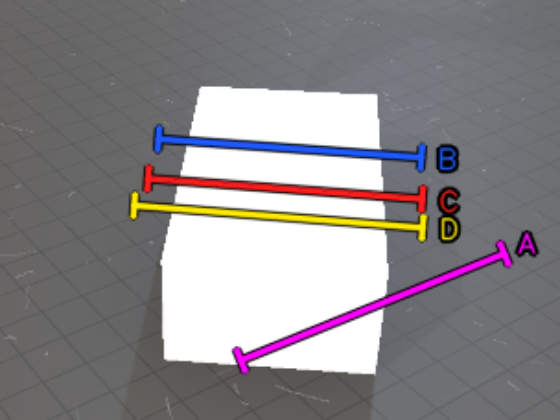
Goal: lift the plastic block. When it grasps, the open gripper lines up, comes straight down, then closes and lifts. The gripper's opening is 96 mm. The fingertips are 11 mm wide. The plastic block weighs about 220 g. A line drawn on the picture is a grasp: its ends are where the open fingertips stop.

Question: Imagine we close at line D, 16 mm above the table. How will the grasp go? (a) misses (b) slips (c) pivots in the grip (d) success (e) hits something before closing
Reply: d
